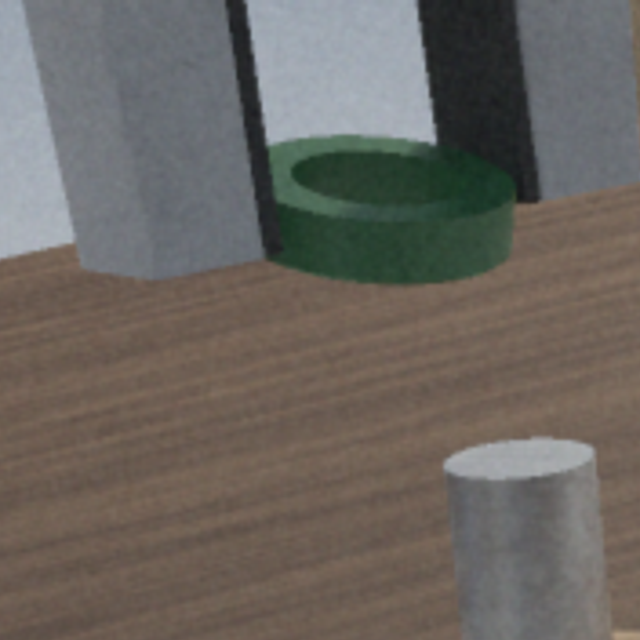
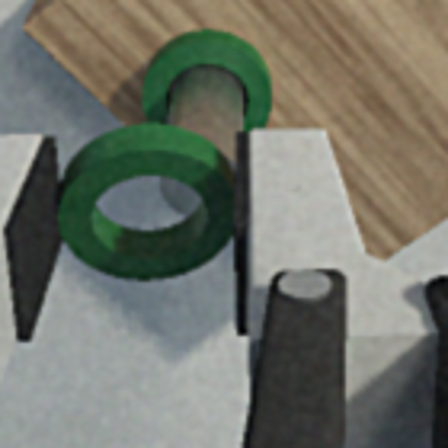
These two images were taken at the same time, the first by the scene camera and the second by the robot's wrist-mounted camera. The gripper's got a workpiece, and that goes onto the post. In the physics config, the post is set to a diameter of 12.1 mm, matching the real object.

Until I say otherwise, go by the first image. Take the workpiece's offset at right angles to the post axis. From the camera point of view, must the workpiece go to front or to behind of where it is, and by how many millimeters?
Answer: To front, 7 mm
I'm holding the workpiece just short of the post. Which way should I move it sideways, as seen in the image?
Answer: Right.
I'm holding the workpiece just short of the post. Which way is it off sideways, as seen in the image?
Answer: Left.
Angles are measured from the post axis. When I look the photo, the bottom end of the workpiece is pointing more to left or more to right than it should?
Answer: left
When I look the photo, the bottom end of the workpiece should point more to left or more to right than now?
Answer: right
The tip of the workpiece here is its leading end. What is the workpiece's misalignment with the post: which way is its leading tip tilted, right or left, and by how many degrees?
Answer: Left, 9 degrees
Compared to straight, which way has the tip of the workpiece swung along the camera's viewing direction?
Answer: Away from the camera
